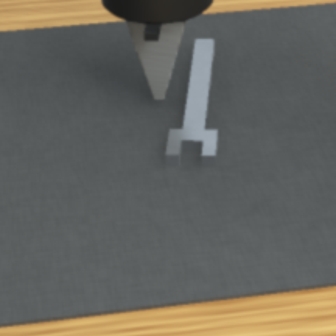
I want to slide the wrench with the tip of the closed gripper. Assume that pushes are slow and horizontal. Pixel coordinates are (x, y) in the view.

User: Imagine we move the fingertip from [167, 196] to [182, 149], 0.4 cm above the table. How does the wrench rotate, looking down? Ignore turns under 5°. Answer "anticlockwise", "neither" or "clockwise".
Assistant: neither
